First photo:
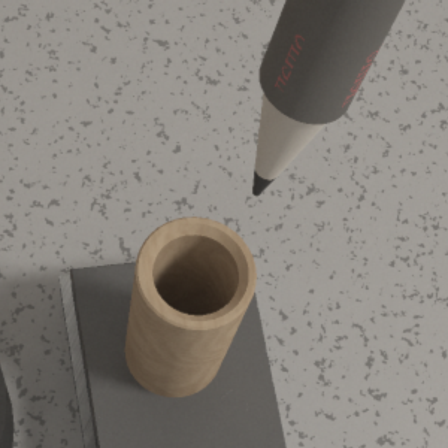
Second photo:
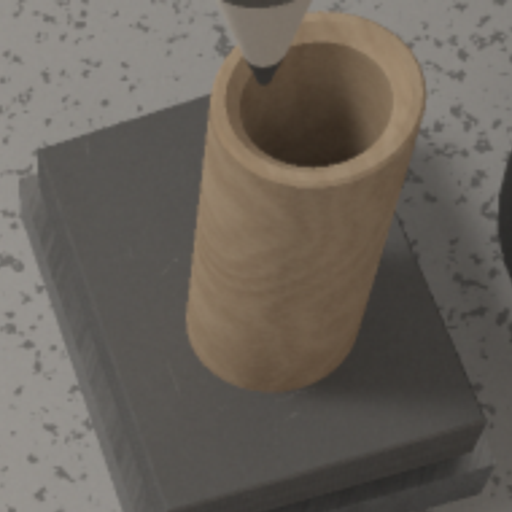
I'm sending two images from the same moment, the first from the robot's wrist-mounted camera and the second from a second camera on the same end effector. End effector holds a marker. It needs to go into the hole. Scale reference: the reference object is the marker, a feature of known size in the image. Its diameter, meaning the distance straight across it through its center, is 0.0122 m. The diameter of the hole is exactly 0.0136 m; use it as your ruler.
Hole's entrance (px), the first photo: (197, 271)
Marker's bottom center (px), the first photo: (256, 192)
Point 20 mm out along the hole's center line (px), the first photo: (212, 220)
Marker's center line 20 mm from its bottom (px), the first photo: (295, 107)
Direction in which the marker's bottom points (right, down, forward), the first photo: [-0.33, 0.41, 0.85]
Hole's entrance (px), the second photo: (317, 95)
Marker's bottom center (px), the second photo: (264, 78)
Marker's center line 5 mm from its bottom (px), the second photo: (265, 52)
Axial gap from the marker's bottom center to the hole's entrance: 15 mm
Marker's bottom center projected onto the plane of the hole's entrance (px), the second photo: (249, 173)
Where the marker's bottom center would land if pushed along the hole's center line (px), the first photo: (241, 232)

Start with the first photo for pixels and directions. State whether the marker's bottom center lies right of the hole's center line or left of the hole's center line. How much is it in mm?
5 mm right

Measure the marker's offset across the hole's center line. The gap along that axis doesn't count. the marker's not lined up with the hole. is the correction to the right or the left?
to the left

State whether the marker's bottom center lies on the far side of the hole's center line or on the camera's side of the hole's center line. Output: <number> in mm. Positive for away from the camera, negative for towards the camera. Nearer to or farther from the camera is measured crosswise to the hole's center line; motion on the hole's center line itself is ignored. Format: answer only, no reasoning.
9

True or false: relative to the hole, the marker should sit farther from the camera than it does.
False

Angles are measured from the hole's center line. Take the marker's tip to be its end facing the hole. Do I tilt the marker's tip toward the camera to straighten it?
No.

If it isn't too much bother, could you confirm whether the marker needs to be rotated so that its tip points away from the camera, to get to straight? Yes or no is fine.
Yes

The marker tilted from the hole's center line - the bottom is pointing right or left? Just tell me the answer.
Left

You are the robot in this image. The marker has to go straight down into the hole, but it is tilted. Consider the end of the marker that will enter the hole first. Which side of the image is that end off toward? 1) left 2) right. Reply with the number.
1

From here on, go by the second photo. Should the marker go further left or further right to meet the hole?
right

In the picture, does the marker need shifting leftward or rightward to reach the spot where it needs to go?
It needs shifting rightward.
